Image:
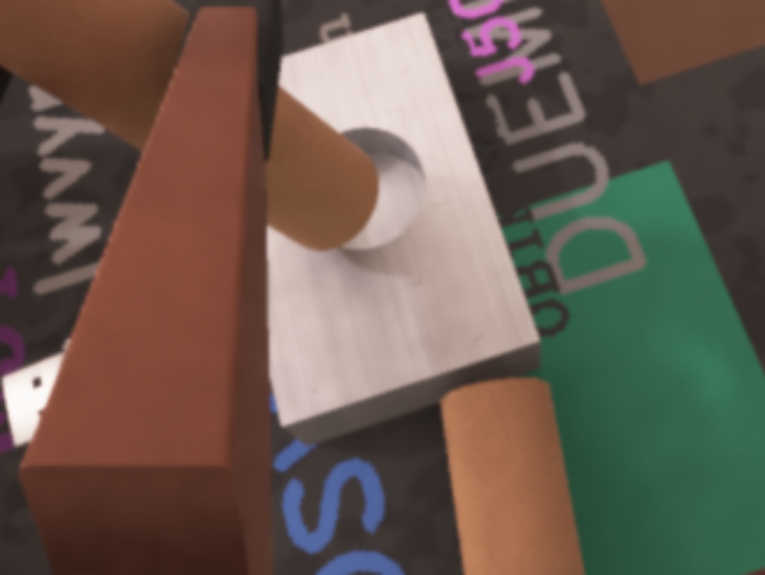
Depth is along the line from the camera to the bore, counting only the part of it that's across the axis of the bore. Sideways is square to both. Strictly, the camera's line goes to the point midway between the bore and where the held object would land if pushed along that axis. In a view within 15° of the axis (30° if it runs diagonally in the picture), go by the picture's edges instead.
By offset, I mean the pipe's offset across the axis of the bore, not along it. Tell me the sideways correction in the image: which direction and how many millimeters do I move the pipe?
Right, 5.3 mm
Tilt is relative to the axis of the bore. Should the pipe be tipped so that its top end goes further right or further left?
right
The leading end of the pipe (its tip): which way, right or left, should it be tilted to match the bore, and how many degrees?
Left, 17.1°
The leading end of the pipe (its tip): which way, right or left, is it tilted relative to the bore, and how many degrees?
Right, 17.1°
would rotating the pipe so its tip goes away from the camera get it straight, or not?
yes
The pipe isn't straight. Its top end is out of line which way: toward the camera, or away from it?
away
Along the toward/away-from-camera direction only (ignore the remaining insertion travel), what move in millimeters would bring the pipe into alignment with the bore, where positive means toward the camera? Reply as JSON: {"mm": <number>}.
{"mm": -3.6}
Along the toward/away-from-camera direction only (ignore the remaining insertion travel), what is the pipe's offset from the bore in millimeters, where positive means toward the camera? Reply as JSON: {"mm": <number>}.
{"mm": 3.6}
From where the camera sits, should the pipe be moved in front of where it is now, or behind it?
behind
